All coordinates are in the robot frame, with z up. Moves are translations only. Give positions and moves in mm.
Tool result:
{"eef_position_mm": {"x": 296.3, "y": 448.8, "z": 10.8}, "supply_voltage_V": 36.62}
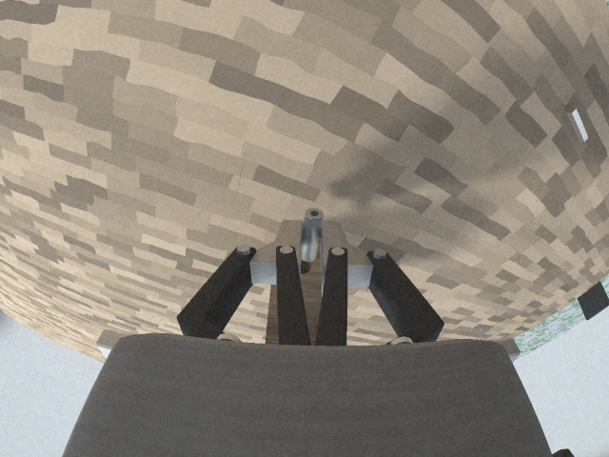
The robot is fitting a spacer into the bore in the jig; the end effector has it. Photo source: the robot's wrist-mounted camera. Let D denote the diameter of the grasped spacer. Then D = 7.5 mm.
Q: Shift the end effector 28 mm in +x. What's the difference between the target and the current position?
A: {"x": 28.0, "y": 0.0, "z": 0.0}
